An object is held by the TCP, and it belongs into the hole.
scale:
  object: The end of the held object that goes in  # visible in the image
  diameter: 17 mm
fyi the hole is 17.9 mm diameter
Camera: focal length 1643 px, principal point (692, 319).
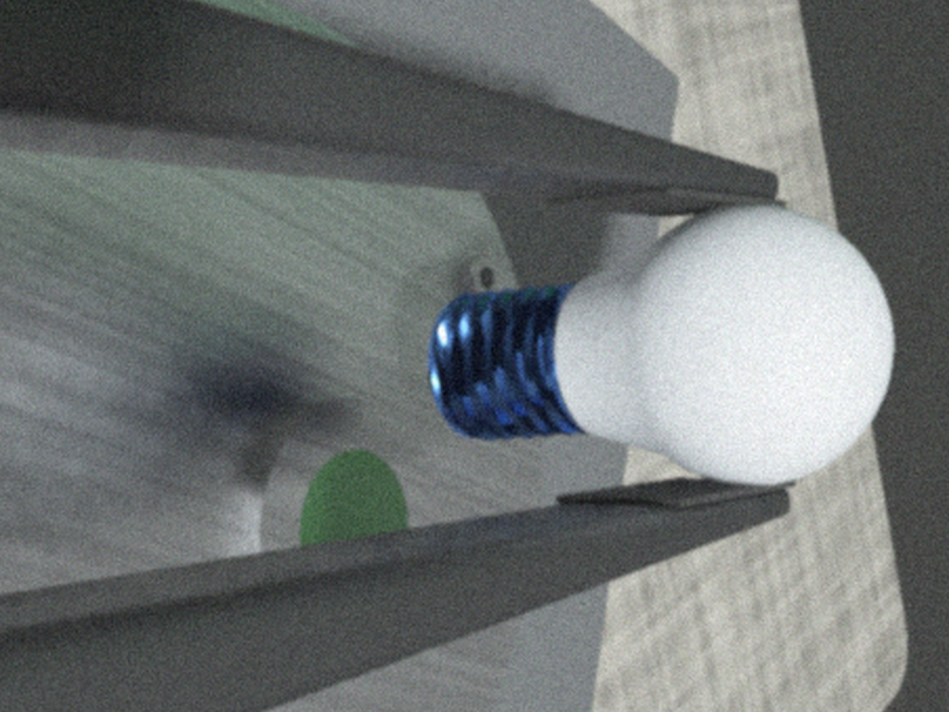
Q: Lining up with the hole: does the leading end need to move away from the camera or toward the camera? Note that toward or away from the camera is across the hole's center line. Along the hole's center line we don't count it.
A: Toward
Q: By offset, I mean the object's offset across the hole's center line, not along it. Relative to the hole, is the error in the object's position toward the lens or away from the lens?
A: Away from the lens
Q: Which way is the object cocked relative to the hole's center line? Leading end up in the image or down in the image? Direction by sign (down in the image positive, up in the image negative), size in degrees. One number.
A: 1
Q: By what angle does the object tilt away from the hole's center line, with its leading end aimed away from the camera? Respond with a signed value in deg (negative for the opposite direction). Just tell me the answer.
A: -3
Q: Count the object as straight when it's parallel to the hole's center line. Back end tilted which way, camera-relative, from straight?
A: Away from the camera.
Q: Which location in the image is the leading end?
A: (469, 367)
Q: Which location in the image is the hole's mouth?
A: (356, 528)
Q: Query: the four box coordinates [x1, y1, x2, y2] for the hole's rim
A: [300, 449, 408, 608]
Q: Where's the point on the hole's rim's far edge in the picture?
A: (408, 524)
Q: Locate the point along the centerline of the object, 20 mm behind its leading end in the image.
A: (622, 355)
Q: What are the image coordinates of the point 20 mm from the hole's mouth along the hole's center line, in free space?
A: (497, 529)
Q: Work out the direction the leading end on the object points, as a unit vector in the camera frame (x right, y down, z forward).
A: [-0.88, 0.08, 0.47]
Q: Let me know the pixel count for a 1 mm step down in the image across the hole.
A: 8.9
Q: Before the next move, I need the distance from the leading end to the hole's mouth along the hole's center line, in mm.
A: 12.4
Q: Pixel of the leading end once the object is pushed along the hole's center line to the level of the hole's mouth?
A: (385, 372)
